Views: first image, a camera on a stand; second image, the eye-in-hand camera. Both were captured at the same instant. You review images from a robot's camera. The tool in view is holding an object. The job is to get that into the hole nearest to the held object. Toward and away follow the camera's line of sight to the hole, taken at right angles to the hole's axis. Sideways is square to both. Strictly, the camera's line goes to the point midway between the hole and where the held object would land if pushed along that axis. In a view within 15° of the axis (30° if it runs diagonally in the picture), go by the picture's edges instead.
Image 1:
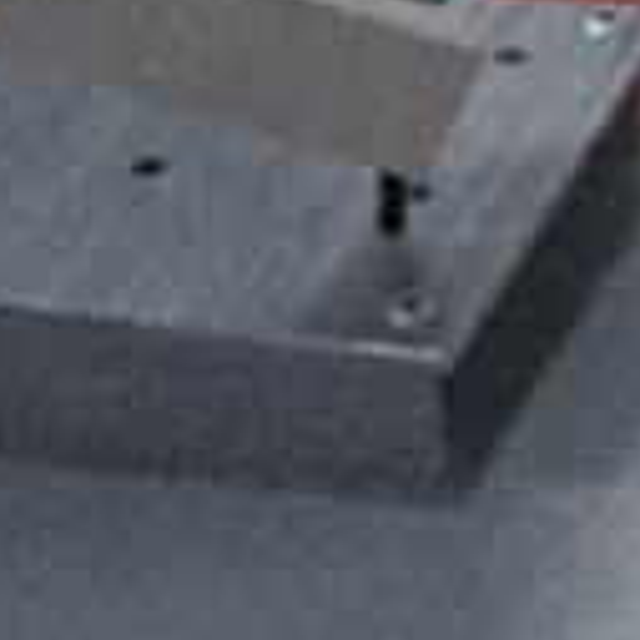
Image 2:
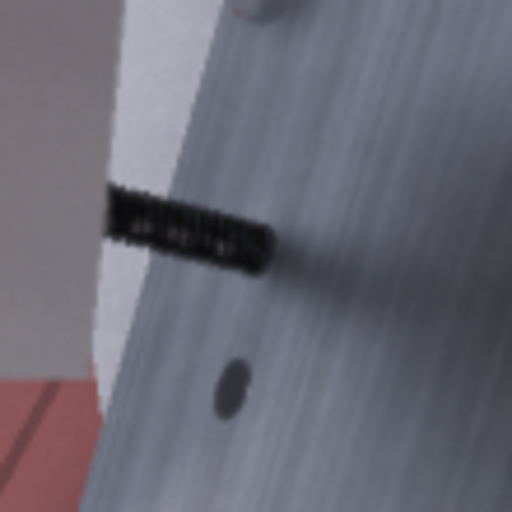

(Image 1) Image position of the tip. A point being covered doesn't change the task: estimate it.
(390, 229)
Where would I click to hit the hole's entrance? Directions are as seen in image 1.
(414, 193)
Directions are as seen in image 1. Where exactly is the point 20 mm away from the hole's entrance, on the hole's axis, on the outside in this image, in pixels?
(392, 9)
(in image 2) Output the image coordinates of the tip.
(264, 251)
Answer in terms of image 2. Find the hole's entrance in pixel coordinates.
(232, 389)
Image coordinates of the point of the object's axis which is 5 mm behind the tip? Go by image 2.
(182, 230)
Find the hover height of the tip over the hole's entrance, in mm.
0.3
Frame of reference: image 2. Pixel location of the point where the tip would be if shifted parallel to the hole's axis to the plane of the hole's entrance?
(268, 253)
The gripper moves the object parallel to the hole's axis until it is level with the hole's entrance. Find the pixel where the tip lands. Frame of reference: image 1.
(391, 232)
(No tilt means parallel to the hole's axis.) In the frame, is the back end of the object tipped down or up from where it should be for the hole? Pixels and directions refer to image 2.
down
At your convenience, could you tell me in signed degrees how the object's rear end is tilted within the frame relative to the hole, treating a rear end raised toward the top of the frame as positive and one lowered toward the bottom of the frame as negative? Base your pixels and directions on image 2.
-4°
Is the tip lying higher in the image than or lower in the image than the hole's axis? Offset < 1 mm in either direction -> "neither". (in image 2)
Higher
